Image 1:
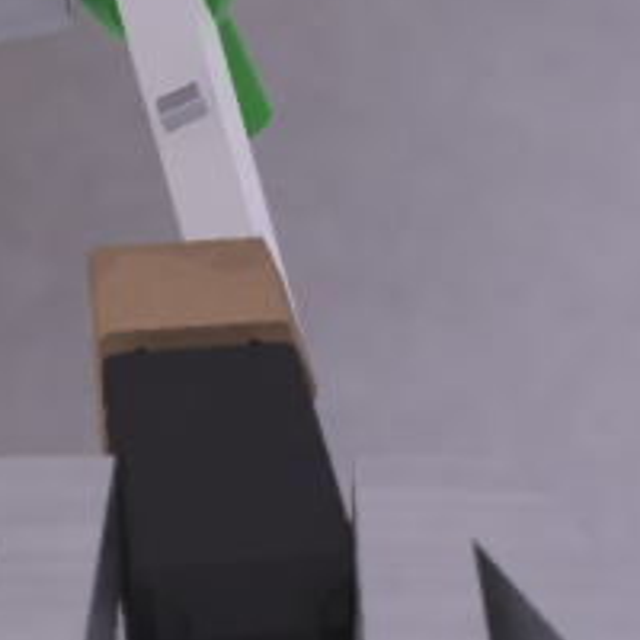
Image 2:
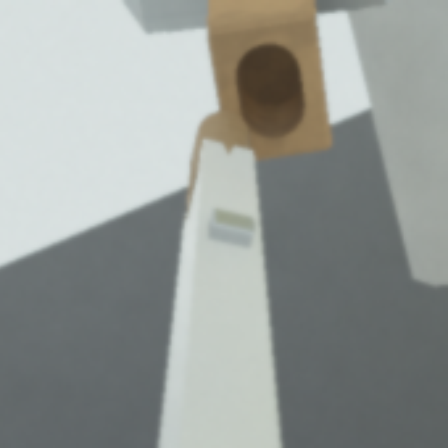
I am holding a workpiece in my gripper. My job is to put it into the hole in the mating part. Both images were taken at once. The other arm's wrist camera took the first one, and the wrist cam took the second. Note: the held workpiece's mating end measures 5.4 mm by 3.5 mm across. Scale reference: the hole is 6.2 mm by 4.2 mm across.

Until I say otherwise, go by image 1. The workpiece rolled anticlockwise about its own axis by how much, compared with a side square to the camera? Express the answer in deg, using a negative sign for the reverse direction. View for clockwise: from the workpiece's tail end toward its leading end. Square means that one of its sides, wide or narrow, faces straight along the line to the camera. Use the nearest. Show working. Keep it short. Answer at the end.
Across its leading end, its midline runs from [232, 394] to [306, 361]
Square to the camera, that would run from [229, 389] to [308, 367]
So it's rolled about 10° clockwise
=> -10
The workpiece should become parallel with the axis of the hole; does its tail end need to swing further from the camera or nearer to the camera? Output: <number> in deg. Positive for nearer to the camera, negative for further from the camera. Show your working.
Leading end at [269, 378]
30 mm back along its center line: [191, 100]
If it were straight, that would be at [195, 107]
The difference has a component of 7.6 px nearer to the camera
At about 17.59 px/mm, that's 7.6 / 17.59 = 0.4 mm
Its tail end leans asin(0.4 / 30) = 1° that way, so its leading end points further from the camera
=> -1
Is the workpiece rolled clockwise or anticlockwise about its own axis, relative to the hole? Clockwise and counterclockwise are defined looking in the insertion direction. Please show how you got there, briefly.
Across its leading end, its midline runs from [232, 394] to [306, 361]
Matched to the hole, that would run from [228, 381] to [309, 375]
So it's rolled about 23° clockwise
=> clockwise
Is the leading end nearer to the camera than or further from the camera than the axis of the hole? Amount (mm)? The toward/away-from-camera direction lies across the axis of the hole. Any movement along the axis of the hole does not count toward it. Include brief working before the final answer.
Image 1: leading end at [269, 378], hole at [180, 339]
Image 2: leading end at [219, 150], hole at [270, 91]
Let g be the gap along the axis, d the offset away from image 1's camera, and s the offset to the right in image 1
s ≈ 3.2 mm
In image 1 it looks -2.3 mm out along the axis: 0.48 g - 0.88 d + 0.04 s = -2.3
In image 2 it looks 3.4 mm out along the axis: 0.32 g + 0.95 d - 0.08 s = 3.4
Solving: g = 1.2 mm, d = 3.4 mm
=> further, 3.4 mm
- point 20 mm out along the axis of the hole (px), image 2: [275, 213]
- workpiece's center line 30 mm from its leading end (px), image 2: [214, 358]
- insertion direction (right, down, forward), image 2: [0.00, -0.60, 0.80]
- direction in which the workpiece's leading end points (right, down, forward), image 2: [0.00, -0.59, 0.81]
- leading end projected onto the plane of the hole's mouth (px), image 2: [219, 143]
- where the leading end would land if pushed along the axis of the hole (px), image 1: [273, 393]
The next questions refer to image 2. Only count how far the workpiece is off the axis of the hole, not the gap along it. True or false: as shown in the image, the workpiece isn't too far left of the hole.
False
